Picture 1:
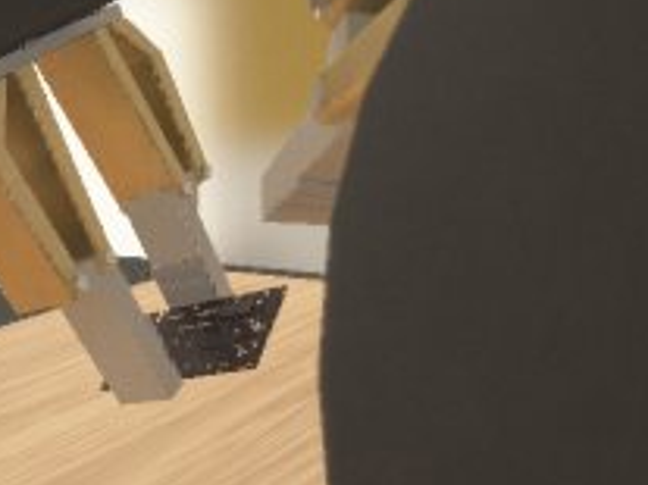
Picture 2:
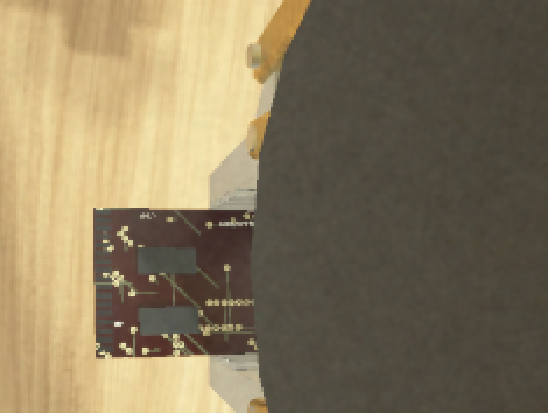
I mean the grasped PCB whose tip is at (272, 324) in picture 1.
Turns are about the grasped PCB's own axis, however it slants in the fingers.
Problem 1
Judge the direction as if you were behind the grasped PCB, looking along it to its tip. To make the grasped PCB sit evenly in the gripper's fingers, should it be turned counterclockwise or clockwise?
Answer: Counterclockwise
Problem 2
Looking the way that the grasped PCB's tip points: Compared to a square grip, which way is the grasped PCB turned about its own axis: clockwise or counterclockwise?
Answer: Clockwise
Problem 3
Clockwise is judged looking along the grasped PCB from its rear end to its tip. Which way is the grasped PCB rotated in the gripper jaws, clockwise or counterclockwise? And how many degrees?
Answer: Clockwise, 13°
